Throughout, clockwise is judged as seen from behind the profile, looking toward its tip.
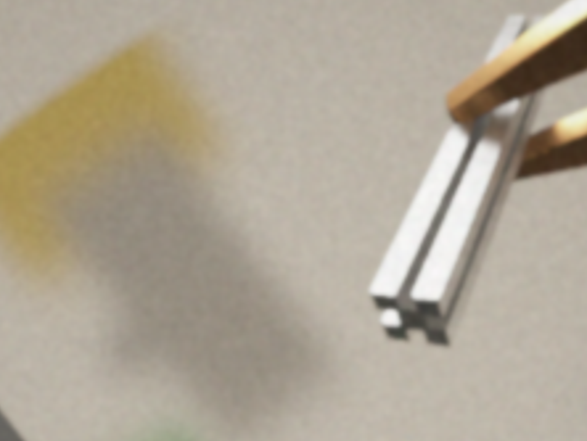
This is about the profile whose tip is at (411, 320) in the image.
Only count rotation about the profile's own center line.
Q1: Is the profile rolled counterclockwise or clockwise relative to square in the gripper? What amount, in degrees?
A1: 13° counterclockwise
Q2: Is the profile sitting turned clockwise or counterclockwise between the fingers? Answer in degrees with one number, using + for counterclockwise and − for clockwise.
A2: 13
